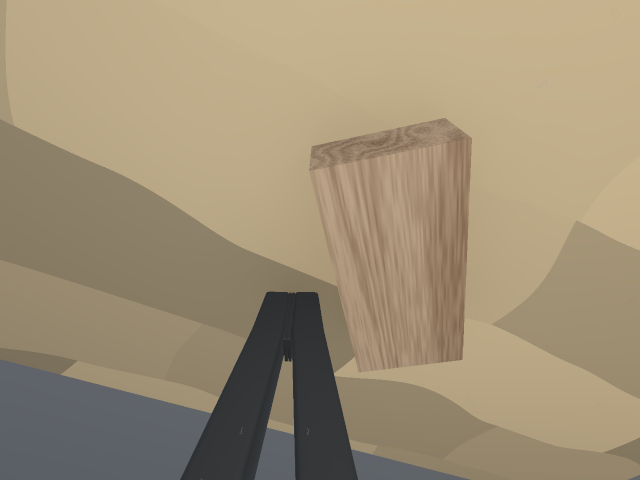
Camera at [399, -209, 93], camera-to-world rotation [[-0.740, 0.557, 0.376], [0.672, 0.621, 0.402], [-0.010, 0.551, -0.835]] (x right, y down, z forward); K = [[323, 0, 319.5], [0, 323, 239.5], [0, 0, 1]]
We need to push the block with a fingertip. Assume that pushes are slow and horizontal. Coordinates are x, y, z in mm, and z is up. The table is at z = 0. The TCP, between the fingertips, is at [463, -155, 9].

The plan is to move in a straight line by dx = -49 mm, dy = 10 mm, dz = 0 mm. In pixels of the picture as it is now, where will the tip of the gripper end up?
[424, 246]

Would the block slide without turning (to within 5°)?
Yes.

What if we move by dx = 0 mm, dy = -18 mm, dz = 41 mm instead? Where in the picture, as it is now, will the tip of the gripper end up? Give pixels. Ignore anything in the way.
[222, 386]
